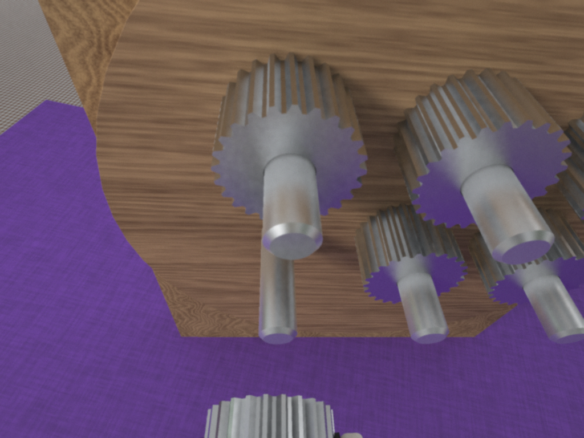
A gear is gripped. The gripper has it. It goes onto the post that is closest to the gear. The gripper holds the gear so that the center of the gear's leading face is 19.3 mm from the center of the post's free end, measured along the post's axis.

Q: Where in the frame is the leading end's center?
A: (270, 413)
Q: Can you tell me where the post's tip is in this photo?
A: (278, 338)
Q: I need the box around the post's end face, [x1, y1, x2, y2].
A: [263, 333, 292, 344]
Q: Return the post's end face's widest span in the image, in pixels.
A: 30 px
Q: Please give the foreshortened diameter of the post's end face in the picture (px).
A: 11 px
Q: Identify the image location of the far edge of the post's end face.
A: (277, 344)
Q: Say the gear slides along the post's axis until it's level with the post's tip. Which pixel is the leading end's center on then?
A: (271, 349)
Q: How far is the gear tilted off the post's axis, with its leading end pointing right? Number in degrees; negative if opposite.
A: 1
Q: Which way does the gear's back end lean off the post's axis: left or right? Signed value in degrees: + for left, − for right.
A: 1
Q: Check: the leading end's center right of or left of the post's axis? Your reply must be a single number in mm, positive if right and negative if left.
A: -2.3
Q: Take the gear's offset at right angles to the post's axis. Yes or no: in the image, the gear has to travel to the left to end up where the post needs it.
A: No
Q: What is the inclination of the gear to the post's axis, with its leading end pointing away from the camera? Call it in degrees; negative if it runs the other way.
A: 3
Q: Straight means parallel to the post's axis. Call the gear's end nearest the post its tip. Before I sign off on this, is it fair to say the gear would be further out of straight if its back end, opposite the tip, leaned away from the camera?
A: No
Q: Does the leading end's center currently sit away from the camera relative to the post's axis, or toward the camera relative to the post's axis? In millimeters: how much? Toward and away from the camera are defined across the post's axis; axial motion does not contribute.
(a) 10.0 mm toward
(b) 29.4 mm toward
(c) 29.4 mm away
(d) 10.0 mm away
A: d
